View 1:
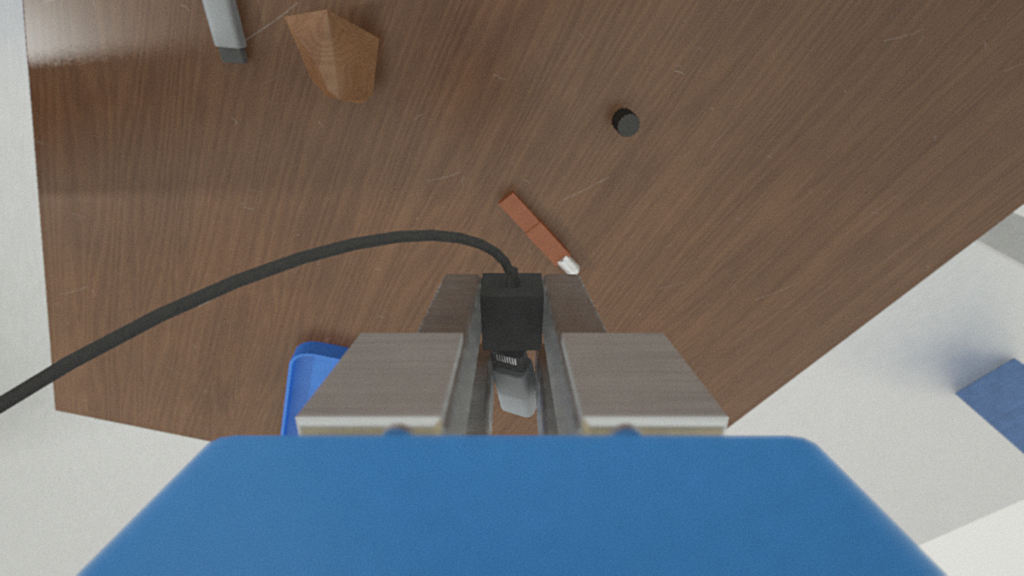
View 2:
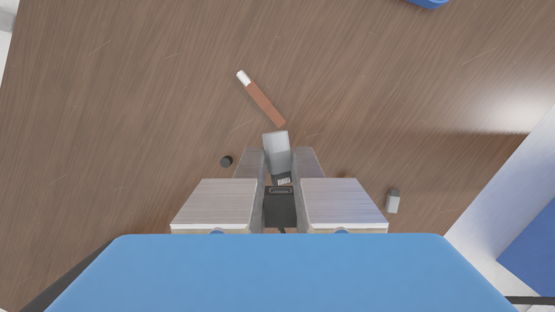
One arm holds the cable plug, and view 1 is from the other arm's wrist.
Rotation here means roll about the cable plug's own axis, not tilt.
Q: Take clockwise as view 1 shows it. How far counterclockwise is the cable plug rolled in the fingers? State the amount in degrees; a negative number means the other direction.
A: -24.6
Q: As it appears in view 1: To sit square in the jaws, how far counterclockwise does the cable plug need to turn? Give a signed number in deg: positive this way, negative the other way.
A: 24.6
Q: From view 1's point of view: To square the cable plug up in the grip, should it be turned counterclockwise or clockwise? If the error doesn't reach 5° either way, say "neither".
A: counterclockwise
